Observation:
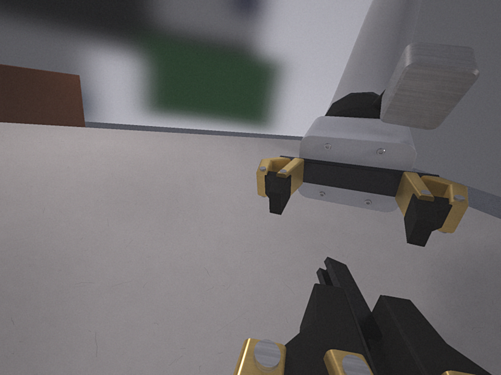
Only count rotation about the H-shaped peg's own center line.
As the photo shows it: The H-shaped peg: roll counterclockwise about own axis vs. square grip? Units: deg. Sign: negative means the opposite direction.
-17
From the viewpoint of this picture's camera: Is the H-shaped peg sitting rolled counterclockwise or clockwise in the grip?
Clockwise
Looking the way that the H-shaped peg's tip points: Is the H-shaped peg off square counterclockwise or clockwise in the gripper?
Clockwise
